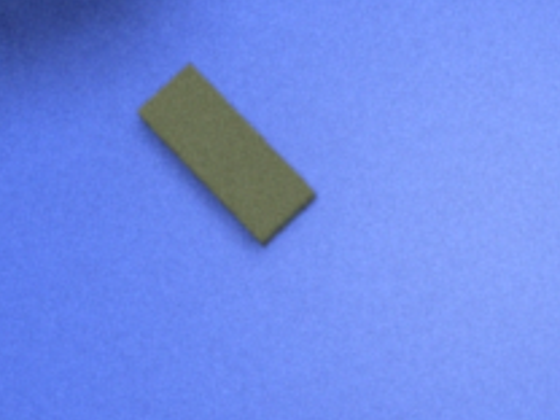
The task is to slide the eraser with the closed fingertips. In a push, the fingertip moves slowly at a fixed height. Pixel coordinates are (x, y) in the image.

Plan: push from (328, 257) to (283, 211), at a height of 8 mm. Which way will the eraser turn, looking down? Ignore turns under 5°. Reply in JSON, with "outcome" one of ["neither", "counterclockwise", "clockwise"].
{"outcome": "neither"}
